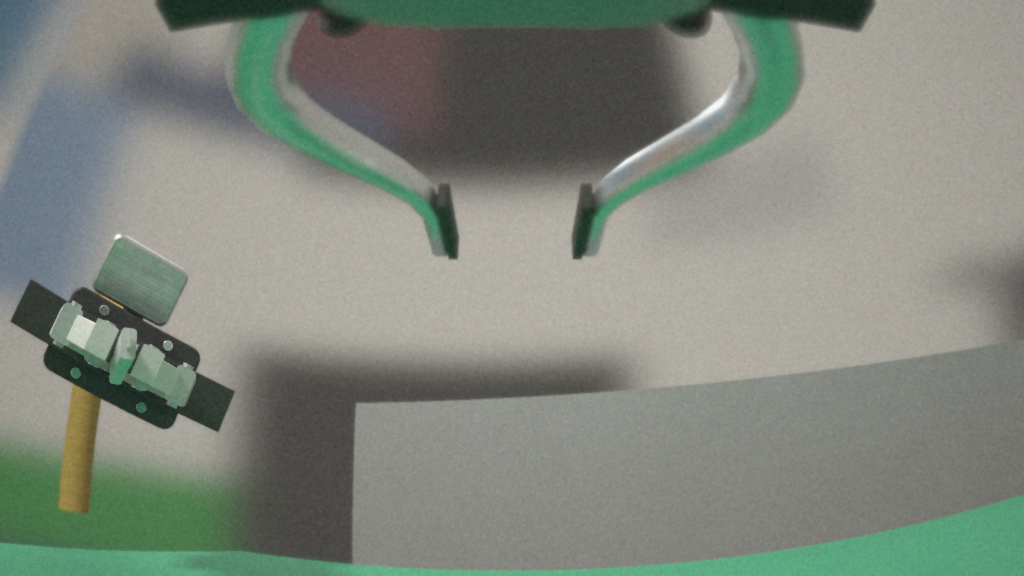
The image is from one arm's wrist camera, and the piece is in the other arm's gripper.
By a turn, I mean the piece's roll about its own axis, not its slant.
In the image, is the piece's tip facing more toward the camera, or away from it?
Toward
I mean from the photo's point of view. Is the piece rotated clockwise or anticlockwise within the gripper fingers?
Anticlockwise
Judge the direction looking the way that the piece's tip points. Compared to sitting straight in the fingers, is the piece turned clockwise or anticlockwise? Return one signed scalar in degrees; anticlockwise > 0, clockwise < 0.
-21
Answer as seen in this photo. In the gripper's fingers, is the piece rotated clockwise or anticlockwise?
Anticlockwise
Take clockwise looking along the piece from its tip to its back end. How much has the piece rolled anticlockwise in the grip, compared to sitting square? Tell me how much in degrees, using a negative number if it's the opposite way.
+21
